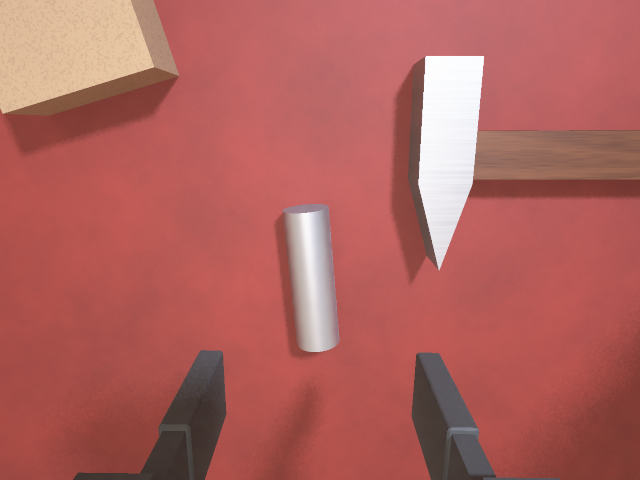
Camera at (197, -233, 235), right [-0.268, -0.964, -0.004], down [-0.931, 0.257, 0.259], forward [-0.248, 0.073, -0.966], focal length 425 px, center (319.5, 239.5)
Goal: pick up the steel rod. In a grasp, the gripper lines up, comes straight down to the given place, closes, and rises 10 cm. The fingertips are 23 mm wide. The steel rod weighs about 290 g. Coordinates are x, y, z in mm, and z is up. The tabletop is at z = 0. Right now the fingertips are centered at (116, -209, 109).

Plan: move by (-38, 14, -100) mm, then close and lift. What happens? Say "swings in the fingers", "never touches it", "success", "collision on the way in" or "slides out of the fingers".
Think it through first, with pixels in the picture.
Open fingertips: (260, 344) and (368, 345)
Their height above the table: 8 mm
Way in: clear.
The fingers overlap it by 16 mm from their tips.
Width at the pads: 24 mm
Once gripped, the pads press on it head-on.
Weight: about 290 g
Center of mass: (312, 277), 38 mm horizontally from the middle of where it's gripped
The pads can hold that.
Answer: success

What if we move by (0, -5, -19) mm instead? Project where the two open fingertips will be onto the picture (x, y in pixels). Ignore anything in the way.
(247, 351) and (414, 353)

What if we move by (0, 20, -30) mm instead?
(195, 353) and (350, 354)

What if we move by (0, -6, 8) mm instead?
(236, 393) and (436, 396)

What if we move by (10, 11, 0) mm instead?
(184, 366) and (375, 368)

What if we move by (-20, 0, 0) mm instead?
(243, 431) and (425, 433)

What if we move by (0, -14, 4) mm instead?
(262, 380) and (457, 382)

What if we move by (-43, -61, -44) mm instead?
(403, 375) and (544, 377)
